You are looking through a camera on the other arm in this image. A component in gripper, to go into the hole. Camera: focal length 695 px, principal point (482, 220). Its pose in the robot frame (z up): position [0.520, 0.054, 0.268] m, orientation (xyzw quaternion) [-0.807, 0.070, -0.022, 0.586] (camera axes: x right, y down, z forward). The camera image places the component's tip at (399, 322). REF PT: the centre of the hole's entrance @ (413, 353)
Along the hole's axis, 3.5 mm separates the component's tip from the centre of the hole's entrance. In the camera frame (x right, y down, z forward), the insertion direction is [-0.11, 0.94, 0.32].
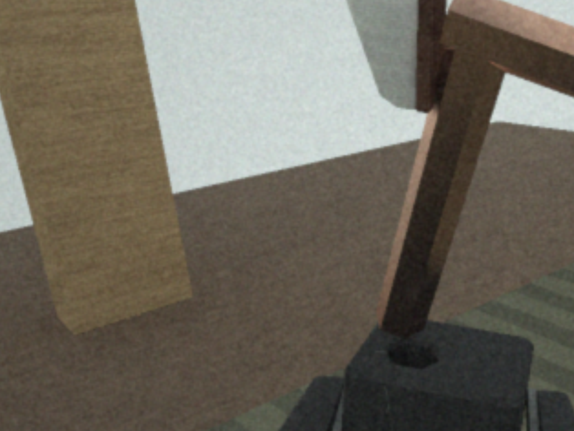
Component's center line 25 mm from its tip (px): (429, 218)
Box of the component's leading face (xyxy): [379, 308, 419, 337]
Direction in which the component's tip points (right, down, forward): [-0.27, 0.79, 0.55]
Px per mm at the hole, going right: 5.4
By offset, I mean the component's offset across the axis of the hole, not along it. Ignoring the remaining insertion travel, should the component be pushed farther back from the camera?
No.
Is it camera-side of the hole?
No.
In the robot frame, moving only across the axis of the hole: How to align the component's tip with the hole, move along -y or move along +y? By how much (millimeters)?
5 mm -y
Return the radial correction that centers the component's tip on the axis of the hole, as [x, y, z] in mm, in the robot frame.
[2.6, -5.2, -0.6]
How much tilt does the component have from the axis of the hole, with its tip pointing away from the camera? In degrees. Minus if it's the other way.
16
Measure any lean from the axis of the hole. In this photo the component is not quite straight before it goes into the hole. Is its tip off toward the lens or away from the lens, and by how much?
Away from the lens, 16°
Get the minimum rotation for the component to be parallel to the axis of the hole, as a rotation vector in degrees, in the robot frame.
[-16, -8, 2]
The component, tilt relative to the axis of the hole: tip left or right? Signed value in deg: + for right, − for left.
-9
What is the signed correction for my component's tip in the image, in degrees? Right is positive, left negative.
9°
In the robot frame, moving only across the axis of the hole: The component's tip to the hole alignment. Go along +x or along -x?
+x
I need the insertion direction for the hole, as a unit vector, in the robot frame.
[-0.15, 0.03, -0.99]
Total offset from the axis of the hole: 6 mm
